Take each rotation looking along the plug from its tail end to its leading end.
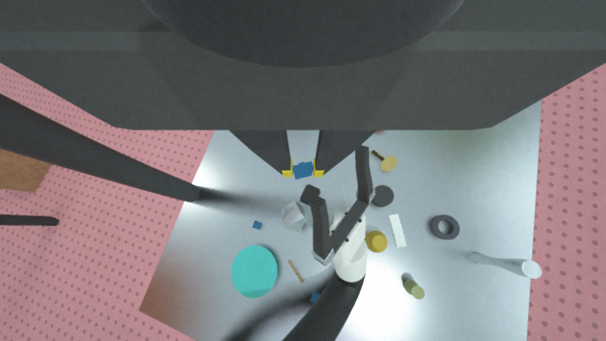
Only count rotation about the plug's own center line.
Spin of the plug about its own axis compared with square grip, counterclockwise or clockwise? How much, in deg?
15° counterclockwise

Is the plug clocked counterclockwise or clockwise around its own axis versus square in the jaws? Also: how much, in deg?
15° counterclockwise
